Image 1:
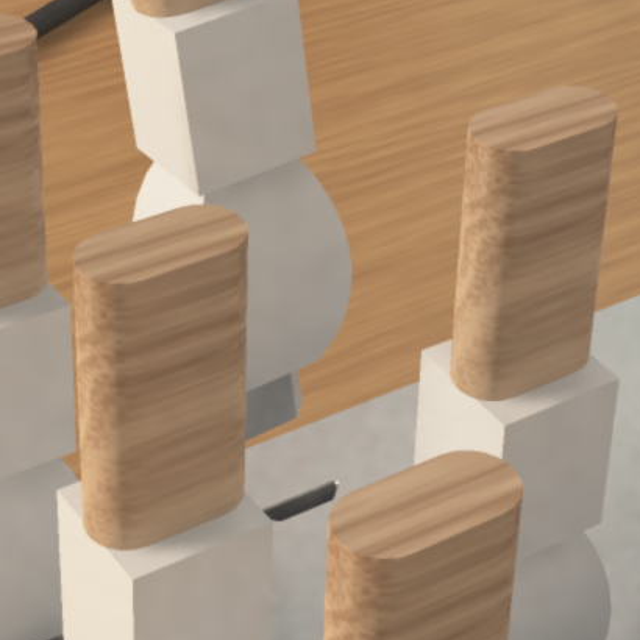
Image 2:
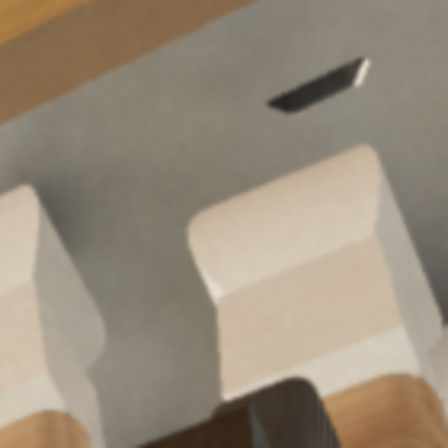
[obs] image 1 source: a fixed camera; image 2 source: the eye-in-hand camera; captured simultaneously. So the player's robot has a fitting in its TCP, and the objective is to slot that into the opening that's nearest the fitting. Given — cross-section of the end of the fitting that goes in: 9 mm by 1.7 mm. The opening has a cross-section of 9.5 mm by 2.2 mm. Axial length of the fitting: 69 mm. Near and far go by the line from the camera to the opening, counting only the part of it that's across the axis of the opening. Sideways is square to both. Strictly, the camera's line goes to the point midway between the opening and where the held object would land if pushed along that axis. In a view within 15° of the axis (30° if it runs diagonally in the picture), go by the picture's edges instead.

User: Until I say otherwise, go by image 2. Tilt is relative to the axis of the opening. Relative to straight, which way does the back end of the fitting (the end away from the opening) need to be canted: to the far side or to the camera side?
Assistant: Far side

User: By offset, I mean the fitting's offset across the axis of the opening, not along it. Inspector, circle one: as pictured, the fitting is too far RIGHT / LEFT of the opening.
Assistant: Left

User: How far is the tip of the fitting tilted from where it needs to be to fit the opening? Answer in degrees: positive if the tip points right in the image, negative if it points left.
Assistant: +4.5°

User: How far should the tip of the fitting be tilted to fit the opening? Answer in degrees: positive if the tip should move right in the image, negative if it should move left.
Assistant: -4.5°

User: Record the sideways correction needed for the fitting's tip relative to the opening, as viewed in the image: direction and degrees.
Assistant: Left, 4.5°

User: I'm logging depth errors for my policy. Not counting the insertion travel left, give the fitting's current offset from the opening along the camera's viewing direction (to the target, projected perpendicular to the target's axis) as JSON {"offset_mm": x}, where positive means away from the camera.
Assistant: {"offset_mm": 1.4}

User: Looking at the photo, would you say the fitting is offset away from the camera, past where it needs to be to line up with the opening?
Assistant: Yes

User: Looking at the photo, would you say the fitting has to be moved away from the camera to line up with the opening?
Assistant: No
